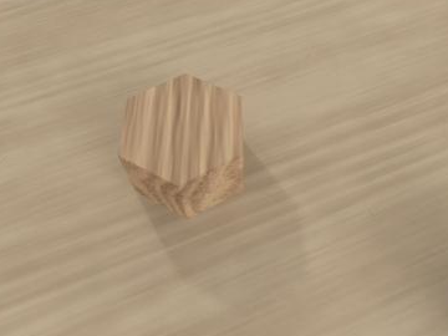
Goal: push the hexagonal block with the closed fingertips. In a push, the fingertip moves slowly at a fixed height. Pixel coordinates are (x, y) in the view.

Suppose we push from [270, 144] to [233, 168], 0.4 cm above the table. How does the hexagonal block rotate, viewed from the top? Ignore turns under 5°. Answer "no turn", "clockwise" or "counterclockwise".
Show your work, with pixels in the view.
In the view, it goes mostly left.
The center of mass is at [186, 146]. Projected to the push's height, it's at [189, 159].
The push's line passes below the center of mass.
Pushing left, below the center of mass, turns it clockwise.
Answer: clockwise
